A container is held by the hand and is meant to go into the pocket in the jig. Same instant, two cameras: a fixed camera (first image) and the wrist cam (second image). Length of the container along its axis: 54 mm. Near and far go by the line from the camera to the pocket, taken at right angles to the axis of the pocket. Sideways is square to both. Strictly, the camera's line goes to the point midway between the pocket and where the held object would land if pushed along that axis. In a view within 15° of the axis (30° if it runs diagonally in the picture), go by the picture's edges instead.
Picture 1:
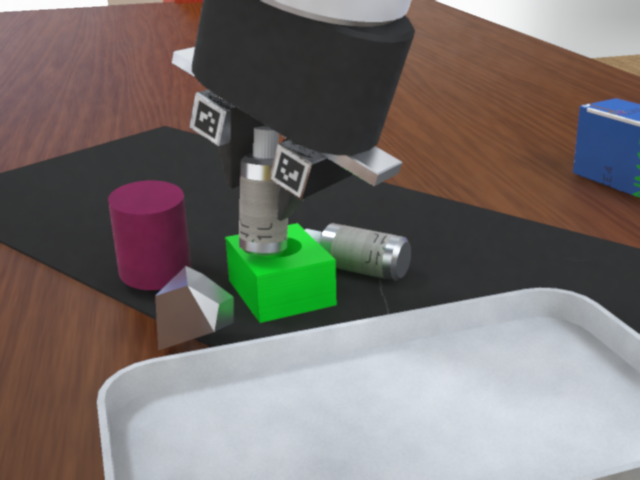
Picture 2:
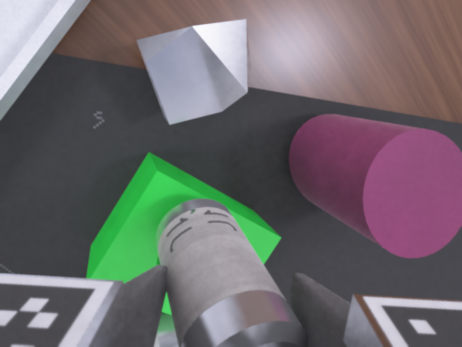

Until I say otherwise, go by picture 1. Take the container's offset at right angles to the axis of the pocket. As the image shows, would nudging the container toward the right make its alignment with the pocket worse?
No
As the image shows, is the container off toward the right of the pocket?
No
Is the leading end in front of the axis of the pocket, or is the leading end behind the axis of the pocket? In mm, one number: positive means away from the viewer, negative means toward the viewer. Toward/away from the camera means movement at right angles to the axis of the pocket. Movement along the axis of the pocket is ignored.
-10.3
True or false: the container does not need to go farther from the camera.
False
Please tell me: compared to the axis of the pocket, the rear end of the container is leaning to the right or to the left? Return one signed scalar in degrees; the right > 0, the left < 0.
5
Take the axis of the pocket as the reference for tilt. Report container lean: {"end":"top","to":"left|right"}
{"end":"top","to":"right"}
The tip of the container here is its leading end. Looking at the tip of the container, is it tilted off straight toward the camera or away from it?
Toward
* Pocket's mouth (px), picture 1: (276,246)
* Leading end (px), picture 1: (262,250)
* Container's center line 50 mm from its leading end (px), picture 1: (266,138)
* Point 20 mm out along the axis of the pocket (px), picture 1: (274,206)
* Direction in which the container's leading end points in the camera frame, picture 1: [-0.05, 0.96, 0.27]
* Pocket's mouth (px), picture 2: (196,260)
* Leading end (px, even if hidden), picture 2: (194,229)
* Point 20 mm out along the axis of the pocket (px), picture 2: (216,304)
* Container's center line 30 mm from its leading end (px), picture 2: (231,318)
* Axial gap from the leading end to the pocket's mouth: 3.5 mm
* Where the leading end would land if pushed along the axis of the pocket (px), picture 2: (191,223)
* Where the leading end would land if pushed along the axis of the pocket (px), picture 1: (263,257)
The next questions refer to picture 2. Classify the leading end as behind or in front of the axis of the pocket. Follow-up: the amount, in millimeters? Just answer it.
In front, 11.7 mm
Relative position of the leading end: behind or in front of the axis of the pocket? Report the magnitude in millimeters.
In front, 11.7 mm
